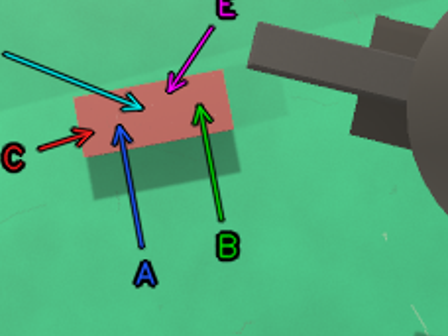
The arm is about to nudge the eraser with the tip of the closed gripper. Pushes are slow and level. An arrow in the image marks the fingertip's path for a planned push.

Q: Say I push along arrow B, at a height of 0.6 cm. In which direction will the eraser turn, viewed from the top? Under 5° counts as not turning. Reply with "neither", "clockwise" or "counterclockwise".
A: counterclockwise
